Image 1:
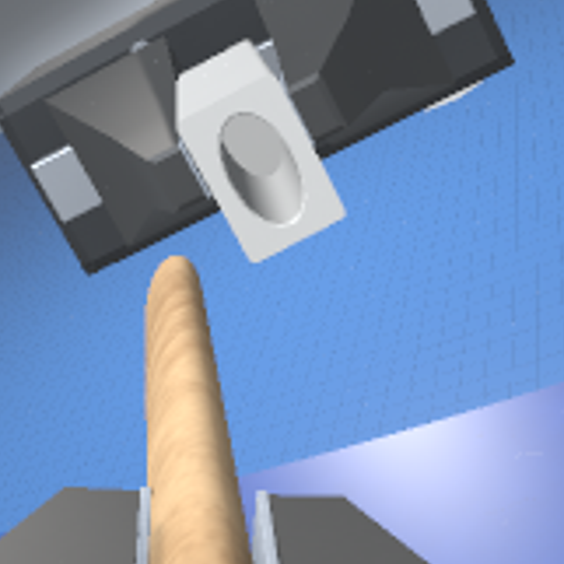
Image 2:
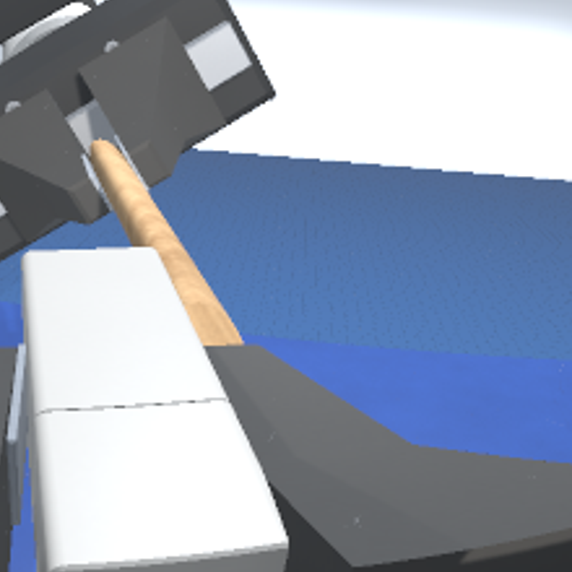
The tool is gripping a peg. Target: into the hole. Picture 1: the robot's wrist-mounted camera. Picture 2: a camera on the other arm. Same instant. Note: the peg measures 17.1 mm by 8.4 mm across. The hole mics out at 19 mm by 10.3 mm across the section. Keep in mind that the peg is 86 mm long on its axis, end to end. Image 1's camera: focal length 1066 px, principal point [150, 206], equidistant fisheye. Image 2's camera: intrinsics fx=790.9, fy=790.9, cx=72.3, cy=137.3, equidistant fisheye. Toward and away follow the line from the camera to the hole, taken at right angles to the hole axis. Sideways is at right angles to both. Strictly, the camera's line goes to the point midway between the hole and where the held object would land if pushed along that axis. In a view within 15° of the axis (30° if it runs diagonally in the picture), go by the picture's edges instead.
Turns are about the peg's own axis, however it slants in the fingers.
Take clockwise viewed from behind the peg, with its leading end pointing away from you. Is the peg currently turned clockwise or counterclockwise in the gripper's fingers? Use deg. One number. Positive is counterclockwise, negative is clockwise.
-1
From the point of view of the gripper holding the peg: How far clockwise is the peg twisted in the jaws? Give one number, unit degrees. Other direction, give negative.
+1
